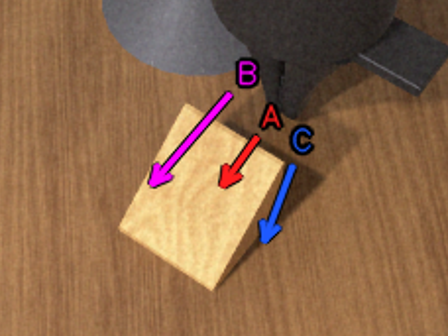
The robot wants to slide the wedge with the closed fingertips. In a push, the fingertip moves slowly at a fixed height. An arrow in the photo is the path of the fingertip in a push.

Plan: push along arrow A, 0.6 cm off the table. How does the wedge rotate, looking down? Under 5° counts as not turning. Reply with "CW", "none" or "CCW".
none
